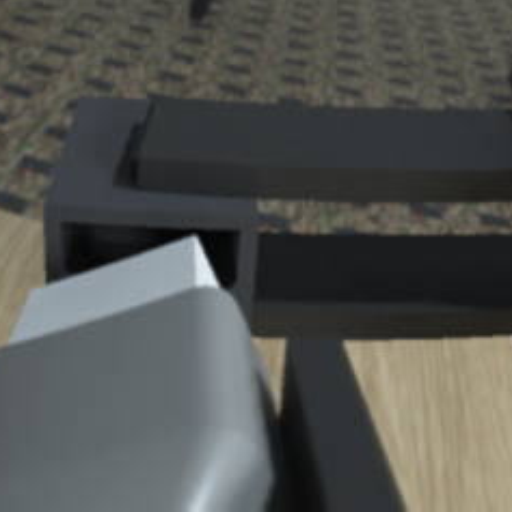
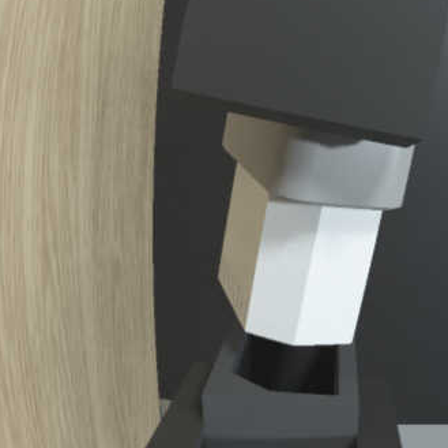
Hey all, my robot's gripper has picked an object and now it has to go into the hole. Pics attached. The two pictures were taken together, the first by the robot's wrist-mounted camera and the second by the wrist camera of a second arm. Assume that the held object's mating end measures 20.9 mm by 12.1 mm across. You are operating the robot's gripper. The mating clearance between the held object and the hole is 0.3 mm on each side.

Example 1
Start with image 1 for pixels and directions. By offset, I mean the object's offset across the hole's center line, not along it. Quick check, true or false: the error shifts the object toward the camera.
False
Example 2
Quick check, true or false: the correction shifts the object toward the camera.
True
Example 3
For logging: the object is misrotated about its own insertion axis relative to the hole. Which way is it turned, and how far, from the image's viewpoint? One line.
counterclockwise 24 degrees
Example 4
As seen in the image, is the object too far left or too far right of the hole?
Too far left
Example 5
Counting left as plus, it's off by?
1.7 mm
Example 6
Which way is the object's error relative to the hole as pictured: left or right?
Left
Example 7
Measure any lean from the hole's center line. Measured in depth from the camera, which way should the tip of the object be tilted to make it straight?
Toward the camera
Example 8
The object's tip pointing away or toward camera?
away
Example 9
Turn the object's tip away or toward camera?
toward
